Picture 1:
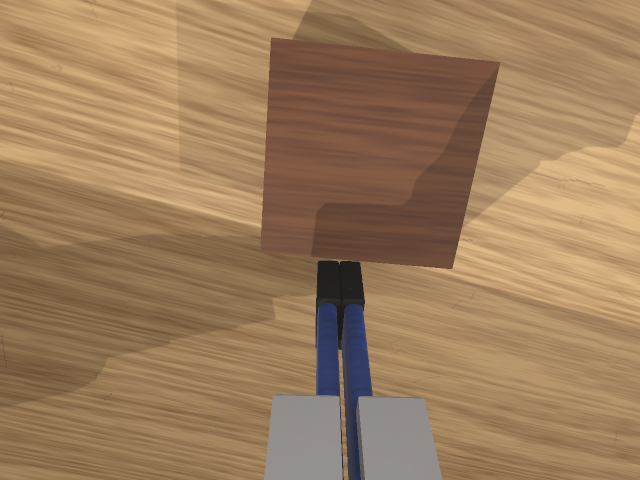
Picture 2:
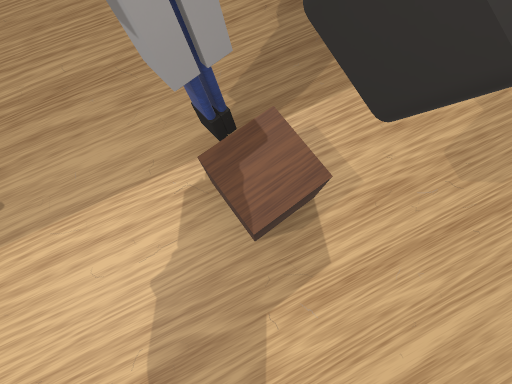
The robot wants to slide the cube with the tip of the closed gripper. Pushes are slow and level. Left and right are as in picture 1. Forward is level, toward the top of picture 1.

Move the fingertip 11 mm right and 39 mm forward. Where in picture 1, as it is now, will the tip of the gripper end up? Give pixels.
(370, 185)

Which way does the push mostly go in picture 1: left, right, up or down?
up

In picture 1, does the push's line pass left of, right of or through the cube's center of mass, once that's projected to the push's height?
Right of it

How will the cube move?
It slides, and turns counterclockwise by about 5° (seen from above).
